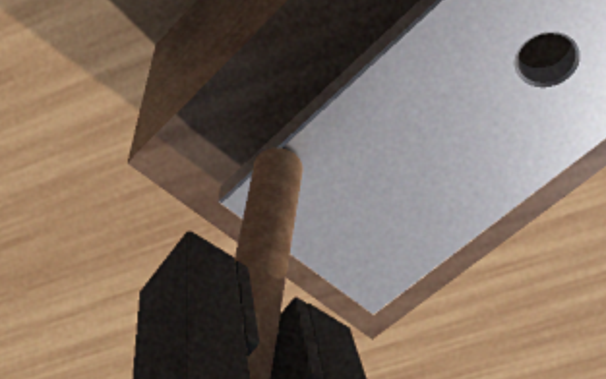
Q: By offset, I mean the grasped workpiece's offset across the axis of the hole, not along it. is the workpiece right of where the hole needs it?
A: no
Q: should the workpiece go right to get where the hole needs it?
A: yes
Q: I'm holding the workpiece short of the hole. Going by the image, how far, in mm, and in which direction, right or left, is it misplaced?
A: 35 mm, left
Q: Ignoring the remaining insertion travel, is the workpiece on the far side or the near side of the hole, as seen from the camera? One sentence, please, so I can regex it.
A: It is on the far side.
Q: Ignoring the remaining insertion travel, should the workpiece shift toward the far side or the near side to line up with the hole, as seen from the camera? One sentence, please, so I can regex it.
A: It should shift toward the near side.
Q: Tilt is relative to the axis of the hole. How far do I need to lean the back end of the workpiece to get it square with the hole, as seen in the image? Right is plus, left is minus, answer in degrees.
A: 5°
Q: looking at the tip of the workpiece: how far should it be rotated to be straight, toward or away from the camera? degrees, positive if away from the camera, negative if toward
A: +3°
